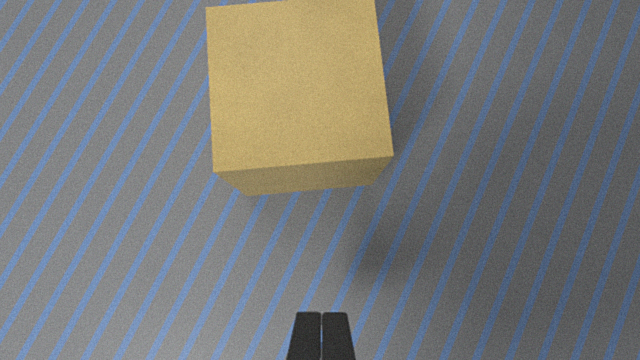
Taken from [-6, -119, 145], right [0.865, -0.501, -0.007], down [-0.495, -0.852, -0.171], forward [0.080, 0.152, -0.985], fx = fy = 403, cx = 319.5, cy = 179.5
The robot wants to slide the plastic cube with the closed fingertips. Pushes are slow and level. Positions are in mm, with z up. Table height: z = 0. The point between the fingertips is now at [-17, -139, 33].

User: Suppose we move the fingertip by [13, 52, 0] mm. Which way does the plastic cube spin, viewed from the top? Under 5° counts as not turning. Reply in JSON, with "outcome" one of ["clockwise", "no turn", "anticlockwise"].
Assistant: {"outcome": "clockwise"}

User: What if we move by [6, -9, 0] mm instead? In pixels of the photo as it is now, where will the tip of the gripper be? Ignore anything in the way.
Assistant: [358, 357]

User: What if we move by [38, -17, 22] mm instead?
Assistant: [514, 334]

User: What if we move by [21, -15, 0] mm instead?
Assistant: [417, 346]

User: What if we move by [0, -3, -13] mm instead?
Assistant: [326, 337]

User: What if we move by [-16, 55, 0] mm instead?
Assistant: [173, 190]
